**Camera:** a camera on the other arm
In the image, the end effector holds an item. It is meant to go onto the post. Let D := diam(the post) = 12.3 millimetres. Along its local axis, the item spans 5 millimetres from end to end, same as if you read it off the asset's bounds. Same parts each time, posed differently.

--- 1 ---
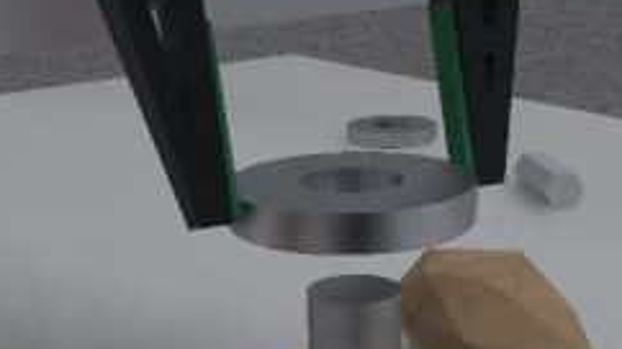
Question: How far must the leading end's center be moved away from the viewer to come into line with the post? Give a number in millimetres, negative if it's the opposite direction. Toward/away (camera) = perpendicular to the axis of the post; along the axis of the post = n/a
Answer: 0.0
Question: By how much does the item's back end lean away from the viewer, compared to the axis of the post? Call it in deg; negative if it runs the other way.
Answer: 0

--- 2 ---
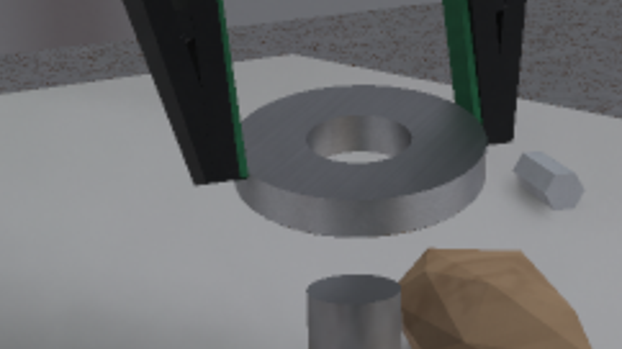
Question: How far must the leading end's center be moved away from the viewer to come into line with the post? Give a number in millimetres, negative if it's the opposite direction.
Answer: -1.2
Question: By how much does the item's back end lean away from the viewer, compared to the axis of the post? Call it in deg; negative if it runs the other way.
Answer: -14

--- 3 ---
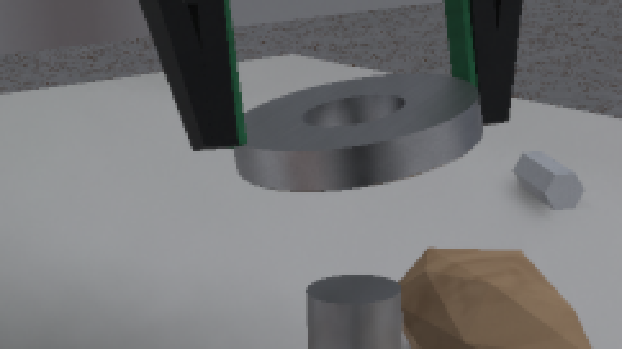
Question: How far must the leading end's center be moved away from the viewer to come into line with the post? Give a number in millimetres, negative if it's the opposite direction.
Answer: -3.9
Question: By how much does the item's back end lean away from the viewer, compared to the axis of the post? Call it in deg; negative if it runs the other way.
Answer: -4

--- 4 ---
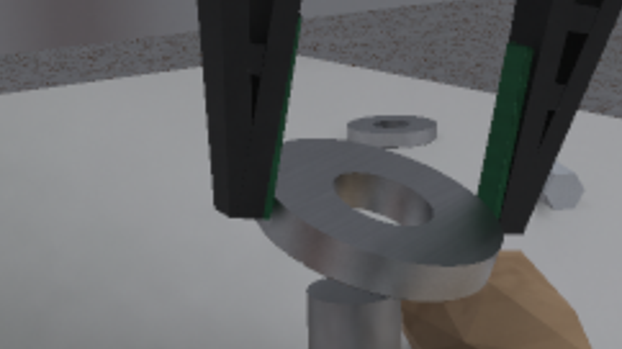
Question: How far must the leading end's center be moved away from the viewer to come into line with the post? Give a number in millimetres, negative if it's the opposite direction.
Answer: +1.9
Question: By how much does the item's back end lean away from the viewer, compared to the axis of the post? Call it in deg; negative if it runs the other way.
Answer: -10

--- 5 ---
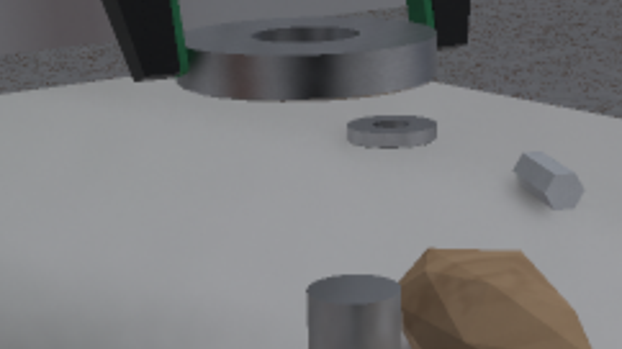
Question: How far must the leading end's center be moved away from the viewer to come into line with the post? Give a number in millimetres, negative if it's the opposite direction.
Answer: +0.4
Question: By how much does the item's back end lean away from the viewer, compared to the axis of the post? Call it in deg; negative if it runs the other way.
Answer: 0

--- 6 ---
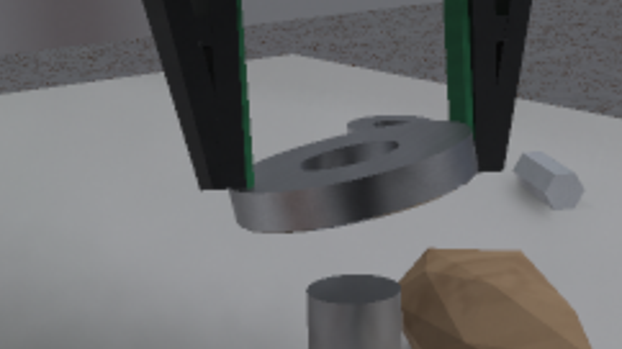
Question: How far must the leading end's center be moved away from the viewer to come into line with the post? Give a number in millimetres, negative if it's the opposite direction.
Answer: -2.4
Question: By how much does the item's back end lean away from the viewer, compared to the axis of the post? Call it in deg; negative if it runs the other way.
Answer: +2
